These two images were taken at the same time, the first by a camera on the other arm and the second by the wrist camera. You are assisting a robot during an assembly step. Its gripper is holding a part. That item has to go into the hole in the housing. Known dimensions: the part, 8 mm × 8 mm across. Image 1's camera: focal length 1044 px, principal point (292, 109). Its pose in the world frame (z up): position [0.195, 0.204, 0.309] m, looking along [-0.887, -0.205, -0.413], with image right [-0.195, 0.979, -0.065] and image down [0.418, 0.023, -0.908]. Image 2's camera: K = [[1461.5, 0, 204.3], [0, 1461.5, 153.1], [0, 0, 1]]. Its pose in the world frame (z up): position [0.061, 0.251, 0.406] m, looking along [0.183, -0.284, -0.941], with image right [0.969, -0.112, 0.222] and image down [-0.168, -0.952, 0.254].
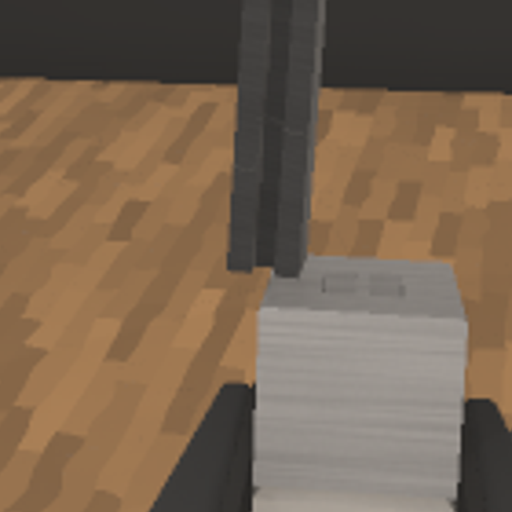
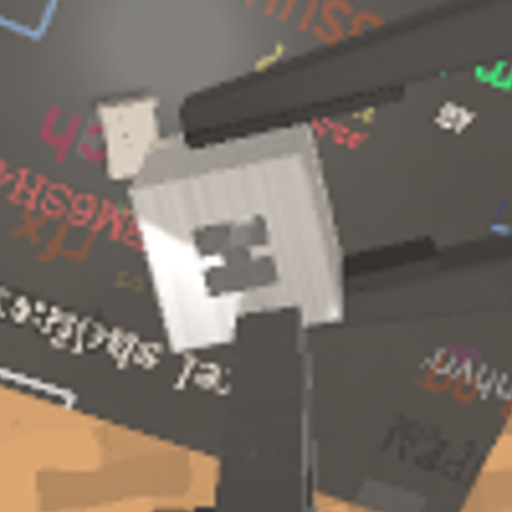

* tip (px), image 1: (268, 263)
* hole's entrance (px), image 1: (363, 283)
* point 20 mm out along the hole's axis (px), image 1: (371, 110)
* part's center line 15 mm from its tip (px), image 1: (276, 134)
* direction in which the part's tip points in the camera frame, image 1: [-0.07, 0.98, 0.17]
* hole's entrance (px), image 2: (235, 256)
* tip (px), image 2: (273, 340)
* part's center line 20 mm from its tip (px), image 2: (271, 402)
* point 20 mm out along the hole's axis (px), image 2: (224, 314)
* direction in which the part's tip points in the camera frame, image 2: [0.06, -0.21, 0.98]
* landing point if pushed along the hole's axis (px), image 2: (273, 333)
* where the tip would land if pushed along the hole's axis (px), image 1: (267, 283)
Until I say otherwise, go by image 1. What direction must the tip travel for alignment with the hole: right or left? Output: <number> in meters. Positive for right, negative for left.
0.0109
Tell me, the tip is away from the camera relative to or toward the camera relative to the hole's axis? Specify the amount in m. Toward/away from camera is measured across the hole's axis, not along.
0.0018 m toward
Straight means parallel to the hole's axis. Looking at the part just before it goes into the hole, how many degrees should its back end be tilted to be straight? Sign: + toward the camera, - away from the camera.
-2°
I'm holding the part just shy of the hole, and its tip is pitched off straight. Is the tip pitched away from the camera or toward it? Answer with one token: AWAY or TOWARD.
AWAY
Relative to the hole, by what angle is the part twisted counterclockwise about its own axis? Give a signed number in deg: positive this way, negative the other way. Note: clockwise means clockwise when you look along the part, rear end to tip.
-3
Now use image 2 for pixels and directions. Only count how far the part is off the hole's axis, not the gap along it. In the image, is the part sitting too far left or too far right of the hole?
Right
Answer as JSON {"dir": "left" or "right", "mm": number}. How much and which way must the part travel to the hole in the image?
{"dir": "left", "mm": 6.0}
